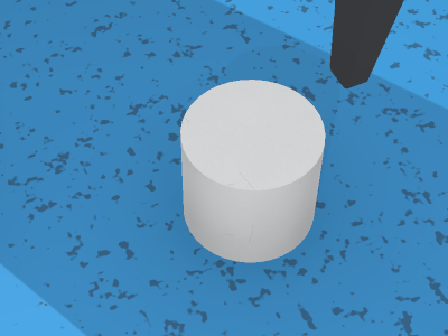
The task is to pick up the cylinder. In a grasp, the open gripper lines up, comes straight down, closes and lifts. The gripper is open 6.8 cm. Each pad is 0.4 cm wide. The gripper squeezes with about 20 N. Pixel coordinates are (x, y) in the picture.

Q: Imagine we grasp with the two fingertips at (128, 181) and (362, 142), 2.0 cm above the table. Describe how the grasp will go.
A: It's held firmly, and lifts cleanly.
